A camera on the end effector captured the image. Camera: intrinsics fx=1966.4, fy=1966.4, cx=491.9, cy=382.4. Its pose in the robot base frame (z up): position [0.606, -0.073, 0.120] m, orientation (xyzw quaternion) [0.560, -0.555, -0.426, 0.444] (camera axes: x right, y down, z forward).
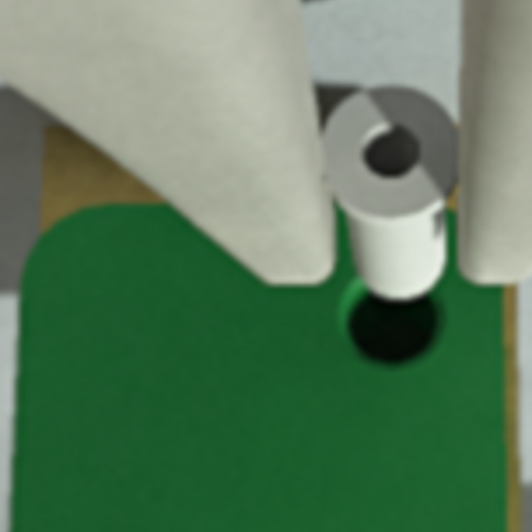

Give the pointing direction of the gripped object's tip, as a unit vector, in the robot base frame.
[-1.00, 0.00, 0.00]
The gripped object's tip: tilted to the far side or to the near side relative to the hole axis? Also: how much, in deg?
0 degrees
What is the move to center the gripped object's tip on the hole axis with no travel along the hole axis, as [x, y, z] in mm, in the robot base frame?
[0.0, 1.0, 2.8]
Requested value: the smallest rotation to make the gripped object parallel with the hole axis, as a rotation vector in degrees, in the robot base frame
[0, 0, 0]
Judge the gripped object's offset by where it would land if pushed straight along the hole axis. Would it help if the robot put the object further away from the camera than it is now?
No
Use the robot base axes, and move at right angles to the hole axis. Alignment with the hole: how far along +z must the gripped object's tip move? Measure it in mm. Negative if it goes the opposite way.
2.8
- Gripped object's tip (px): (399, 254)
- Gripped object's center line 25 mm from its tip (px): (391, 155)
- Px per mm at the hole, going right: 10.6
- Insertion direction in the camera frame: [-0.02, 0.24, 0.97]
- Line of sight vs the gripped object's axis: 18 degrees
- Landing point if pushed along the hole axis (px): (401, 289)
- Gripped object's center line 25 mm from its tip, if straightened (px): (391, 155)
